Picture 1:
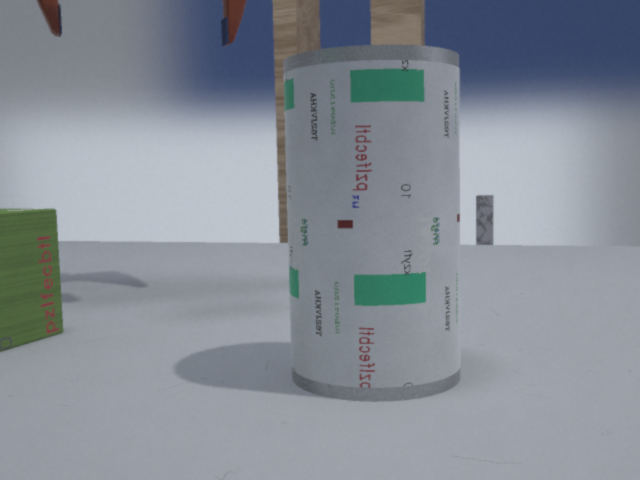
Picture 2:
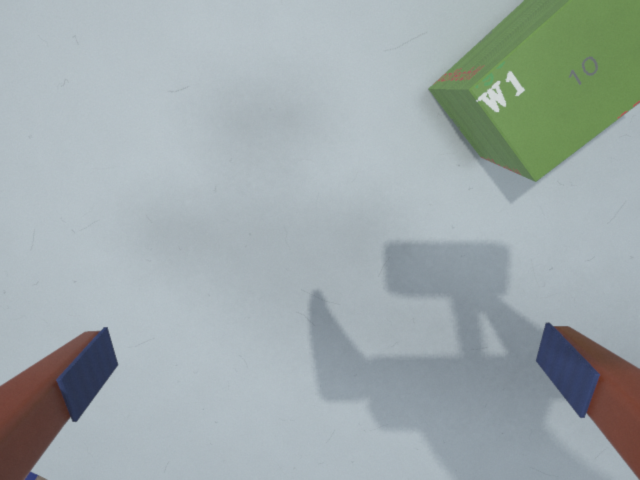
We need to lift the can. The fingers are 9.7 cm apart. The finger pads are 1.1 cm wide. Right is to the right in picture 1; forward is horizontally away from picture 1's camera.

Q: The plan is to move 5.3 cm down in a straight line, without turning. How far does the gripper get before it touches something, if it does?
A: All the way
